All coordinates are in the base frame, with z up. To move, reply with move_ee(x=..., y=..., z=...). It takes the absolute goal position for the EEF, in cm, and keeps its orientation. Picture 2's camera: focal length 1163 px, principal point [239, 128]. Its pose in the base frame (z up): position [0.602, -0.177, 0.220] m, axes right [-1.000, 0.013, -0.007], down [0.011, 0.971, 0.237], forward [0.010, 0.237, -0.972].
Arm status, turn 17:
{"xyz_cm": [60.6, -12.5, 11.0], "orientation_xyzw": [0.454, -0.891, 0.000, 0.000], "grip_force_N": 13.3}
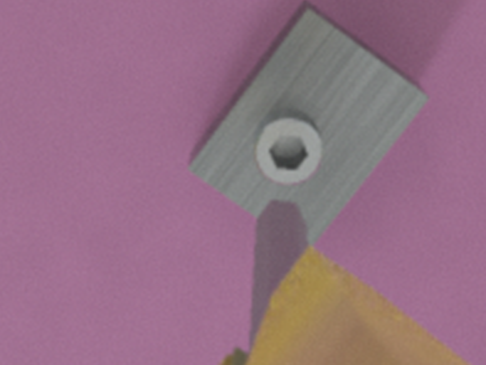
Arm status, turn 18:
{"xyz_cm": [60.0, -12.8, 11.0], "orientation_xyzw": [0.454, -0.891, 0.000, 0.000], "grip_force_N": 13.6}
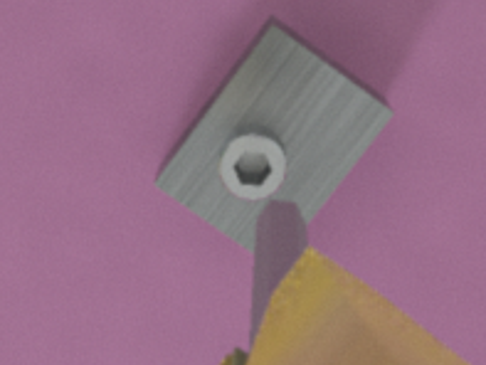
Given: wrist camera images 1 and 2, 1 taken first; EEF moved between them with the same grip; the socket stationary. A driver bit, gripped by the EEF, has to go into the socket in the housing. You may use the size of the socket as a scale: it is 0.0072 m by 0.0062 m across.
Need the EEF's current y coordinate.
-12.8
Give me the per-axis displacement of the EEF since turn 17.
[-0.6, -0.3, 0.0]
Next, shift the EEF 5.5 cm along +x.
move_ee(x=65.5, y=-12.8, z=11.0)
